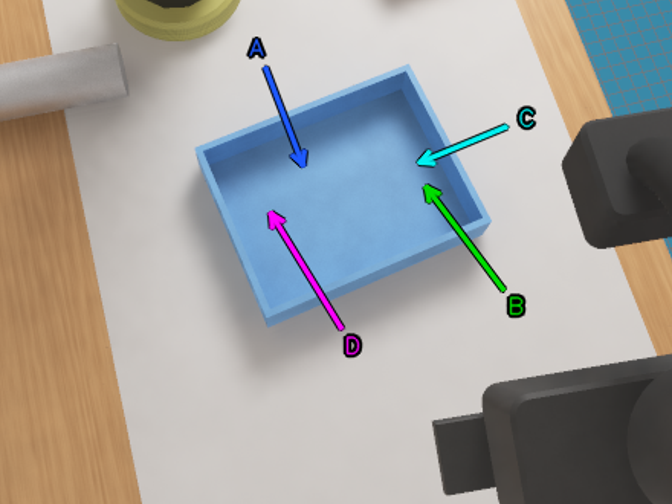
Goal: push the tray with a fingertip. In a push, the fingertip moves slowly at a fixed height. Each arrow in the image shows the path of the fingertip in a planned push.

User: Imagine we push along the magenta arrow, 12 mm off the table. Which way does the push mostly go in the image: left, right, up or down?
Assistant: up

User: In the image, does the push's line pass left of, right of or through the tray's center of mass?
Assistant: Left of it

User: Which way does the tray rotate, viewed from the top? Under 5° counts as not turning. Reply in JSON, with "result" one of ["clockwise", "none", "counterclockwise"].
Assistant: {"result": "clockwise"}
